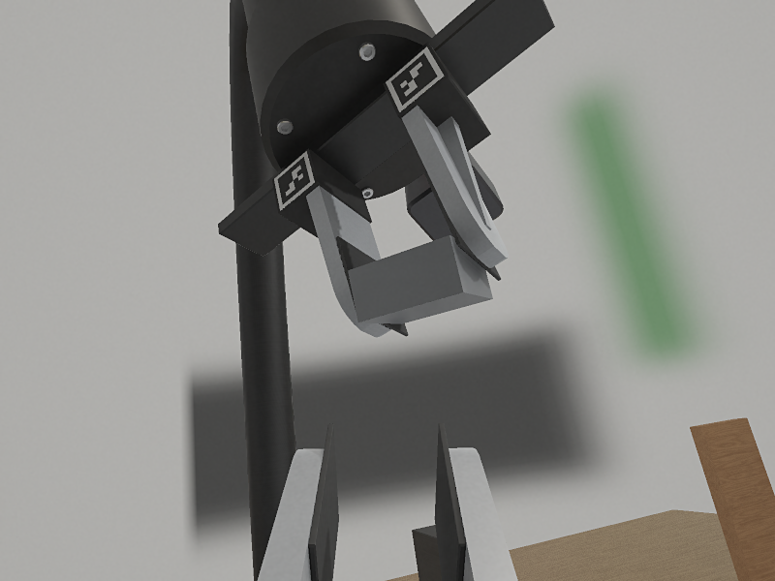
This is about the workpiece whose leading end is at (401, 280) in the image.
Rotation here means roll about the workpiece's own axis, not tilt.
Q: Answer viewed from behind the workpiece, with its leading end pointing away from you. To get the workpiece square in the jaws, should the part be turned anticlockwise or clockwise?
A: Clockwise

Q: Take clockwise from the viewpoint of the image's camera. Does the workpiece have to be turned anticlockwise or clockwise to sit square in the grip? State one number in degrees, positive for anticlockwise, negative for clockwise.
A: 15.3

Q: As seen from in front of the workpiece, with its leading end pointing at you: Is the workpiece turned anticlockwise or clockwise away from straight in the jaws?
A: Clockwise
